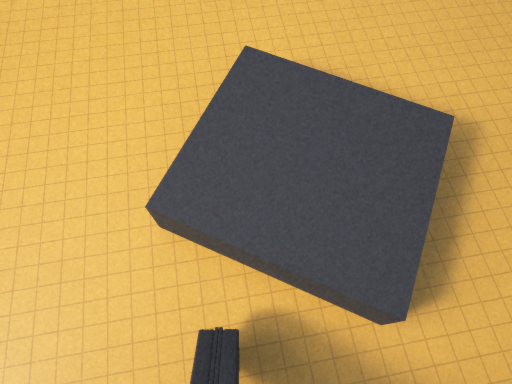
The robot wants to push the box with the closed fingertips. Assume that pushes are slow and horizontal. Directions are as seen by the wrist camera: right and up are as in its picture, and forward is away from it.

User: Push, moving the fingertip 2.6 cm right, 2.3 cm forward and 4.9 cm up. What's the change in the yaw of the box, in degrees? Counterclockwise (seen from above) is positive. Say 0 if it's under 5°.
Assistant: 0
